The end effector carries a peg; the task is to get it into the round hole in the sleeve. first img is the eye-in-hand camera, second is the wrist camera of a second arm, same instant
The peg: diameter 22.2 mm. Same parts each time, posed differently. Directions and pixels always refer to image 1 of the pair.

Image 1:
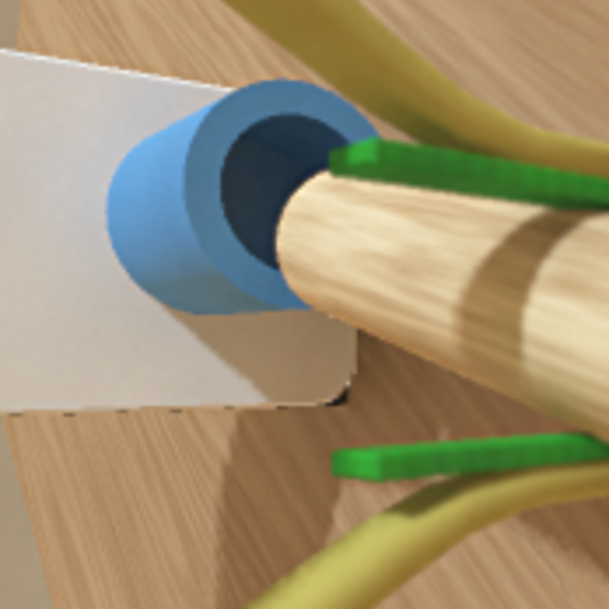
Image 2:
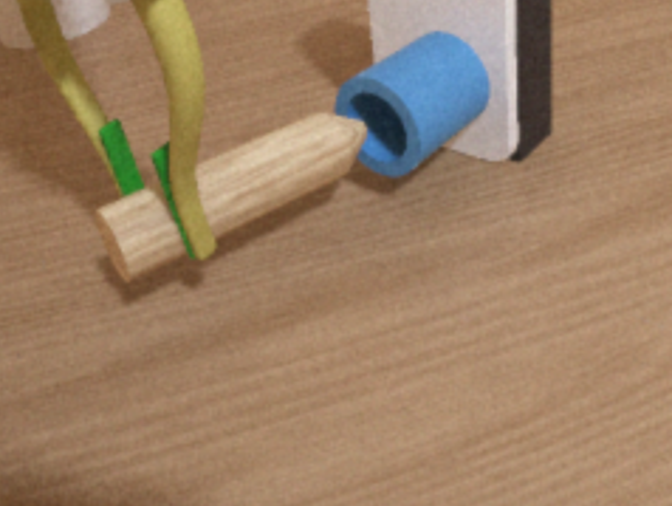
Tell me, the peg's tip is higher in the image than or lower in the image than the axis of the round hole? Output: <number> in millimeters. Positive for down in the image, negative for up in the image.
6
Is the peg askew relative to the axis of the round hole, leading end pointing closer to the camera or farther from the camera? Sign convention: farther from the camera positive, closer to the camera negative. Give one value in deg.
4.7
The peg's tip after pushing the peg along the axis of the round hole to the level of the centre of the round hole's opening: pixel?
(311, 232)

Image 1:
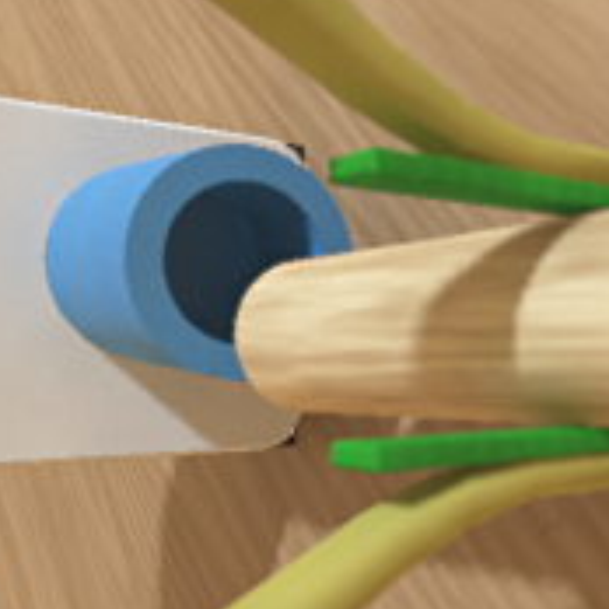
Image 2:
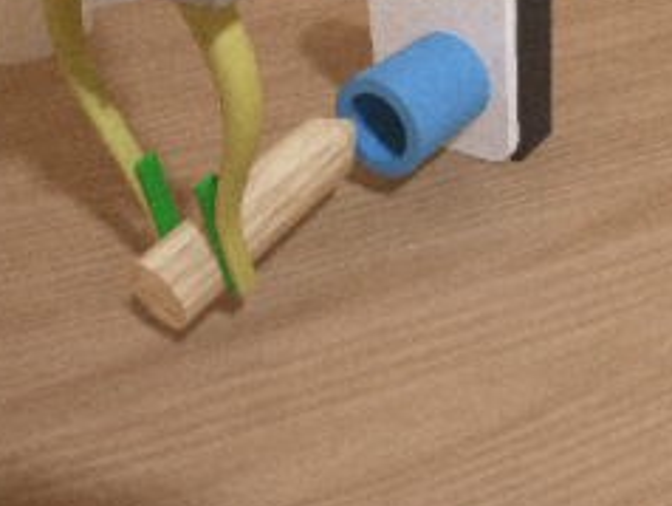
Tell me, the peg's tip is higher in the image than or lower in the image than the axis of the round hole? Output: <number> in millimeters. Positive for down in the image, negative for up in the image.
12
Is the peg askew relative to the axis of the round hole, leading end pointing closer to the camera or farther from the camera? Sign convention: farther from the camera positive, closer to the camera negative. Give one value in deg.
-2.7
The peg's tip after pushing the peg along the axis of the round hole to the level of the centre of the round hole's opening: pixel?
(262, 338)

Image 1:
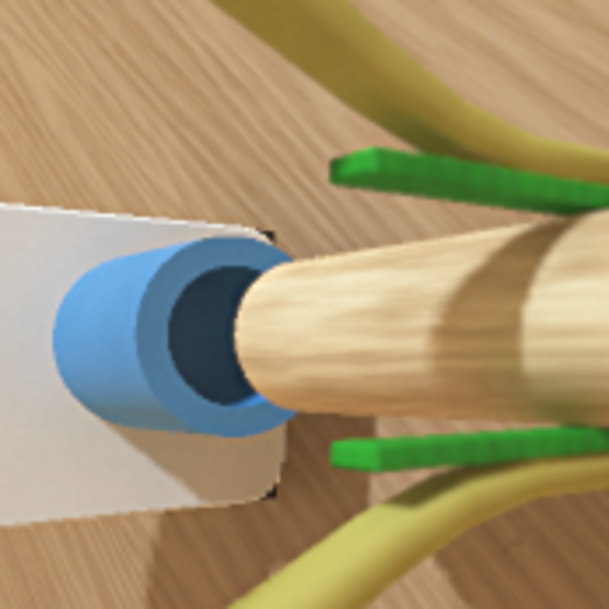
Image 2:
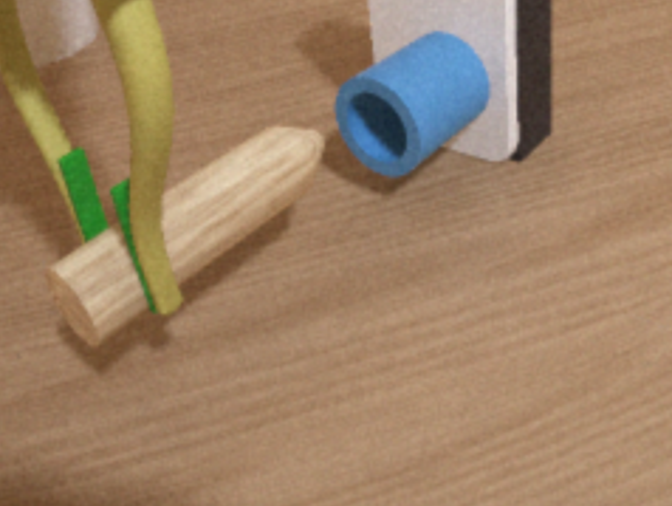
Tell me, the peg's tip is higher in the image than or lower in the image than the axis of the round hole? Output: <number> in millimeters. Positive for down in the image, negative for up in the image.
1
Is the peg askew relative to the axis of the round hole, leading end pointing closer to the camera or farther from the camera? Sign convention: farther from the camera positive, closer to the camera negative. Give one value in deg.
0.0
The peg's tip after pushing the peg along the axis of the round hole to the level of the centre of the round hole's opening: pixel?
(192, 342)

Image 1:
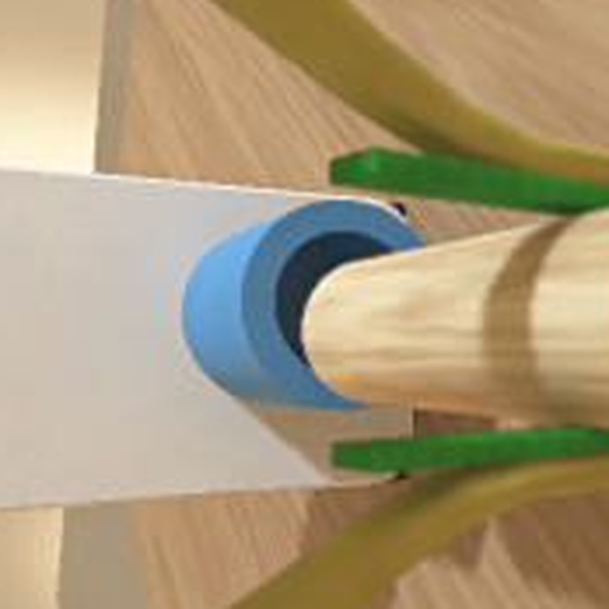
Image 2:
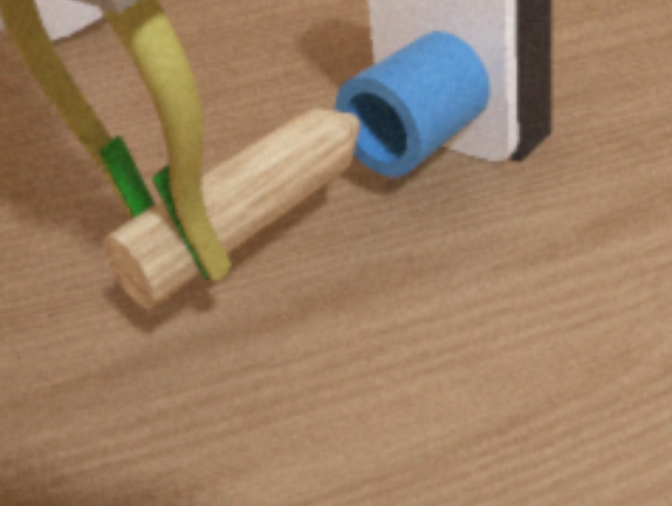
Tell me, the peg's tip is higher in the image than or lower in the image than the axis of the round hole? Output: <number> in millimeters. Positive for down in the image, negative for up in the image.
5
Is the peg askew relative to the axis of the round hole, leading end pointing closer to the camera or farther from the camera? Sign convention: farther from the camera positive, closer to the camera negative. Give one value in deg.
0.2
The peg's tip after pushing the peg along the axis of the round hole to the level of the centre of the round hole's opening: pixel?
(331, 334)
